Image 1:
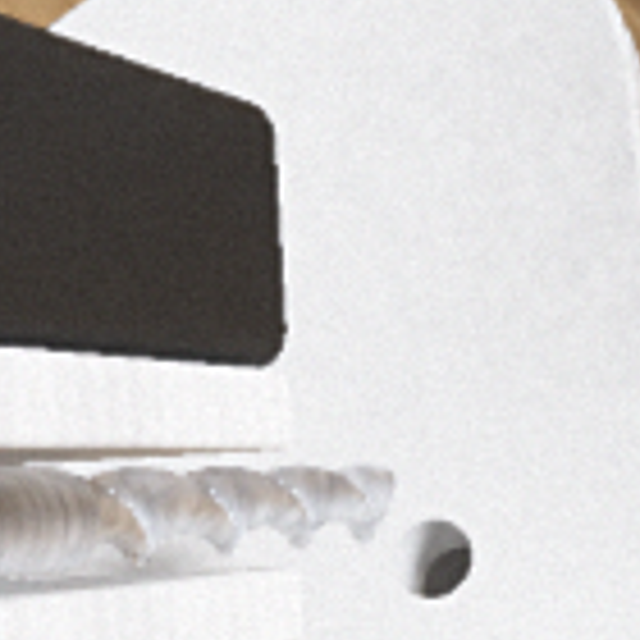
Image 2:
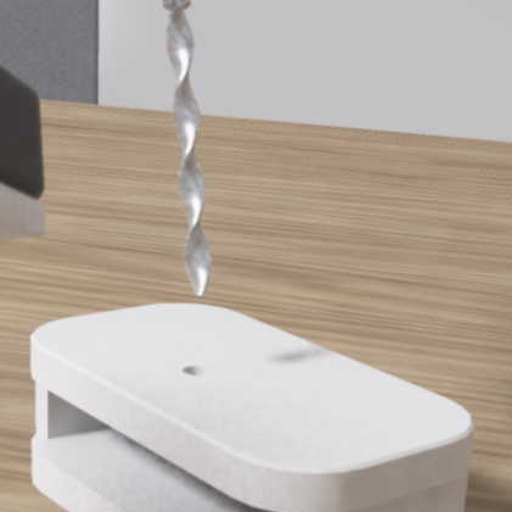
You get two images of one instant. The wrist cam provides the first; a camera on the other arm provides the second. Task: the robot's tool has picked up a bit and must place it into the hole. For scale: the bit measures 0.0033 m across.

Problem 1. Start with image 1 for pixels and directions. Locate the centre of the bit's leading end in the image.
[372, 503]
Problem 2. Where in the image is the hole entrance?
[433, 558]
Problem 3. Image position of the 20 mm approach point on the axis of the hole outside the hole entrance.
[292, 429]
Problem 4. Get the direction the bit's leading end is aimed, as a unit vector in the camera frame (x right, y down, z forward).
[0.18, -0.03, 0.98]
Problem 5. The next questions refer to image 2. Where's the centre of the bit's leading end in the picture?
[200, 294]
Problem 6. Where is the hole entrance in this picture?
[197, 370]
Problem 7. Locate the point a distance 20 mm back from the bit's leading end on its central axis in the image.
[186, 119]
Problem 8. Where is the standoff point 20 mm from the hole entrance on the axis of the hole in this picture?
[204, 204]
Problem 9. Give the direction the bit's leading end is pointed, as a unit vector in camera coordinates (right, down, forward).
[0.08, 0.99, 0.13]
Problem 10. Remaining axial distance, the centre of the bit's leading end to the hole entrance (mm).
9.4 mm
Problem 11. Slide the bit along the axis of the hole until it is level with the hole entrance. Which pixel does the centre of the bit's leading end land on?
[197, 370]
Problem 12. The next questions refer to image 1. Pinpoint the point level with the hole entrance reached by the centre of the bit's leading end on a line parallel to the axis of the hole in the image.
[432, 558]
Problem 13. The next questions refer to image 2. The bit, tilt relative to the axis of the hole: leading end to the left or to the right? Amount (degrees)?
7.2 degrees right
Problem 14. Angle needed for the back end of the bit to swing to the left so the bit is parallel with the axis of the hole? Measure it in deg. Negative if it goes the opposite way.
-7.2
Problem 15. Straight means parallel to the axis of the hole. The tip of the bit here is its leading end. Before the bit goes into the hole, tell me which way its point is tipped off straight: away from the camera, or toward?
Toward
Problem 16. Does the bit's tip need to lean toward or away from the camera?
It needs to lean away from the camera.
